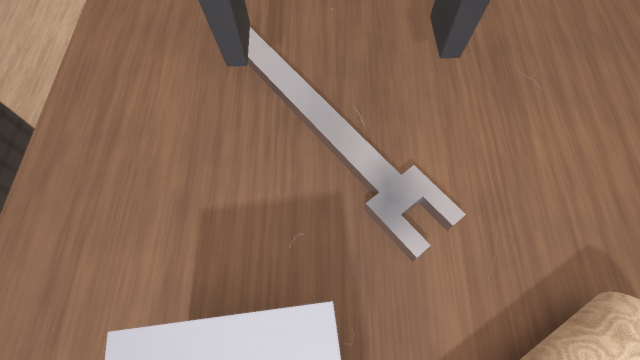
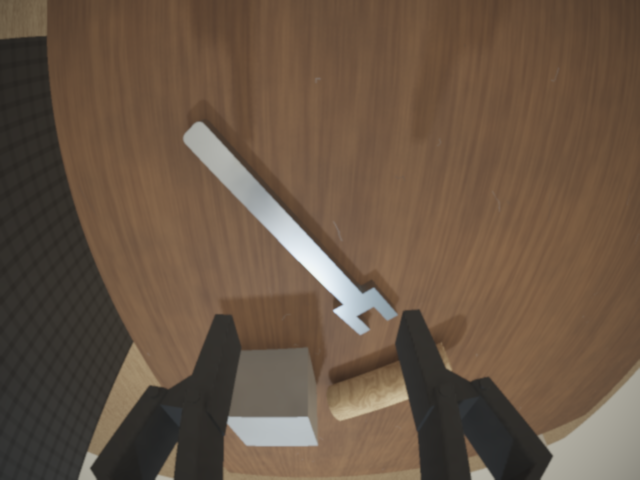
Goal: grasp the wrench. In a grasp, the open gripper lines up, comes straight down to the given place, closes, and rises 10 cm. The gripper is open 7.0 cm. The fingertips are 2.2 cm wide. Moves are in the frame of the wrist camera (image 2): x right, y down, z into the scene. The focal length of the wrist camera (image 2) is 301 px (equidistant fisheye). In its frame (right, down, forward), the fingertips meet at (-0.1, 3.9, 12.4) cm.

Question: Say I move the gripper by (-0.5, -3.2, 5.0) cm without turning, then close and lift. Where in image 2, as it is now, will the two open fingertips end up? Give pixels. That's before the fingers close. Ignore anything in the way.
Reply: (249, 252) and (369, 250)

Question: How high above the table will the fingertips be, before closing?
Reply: 0.5 cm

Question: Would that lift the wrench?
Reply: Yes

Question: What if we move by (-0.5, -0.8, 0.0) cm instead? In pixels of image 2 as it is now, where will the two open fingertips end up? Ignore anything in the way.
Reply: (226, 314) and (388, 311)

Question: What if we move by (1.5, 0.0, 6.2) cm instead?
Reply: (286, 303) and (396, 300)
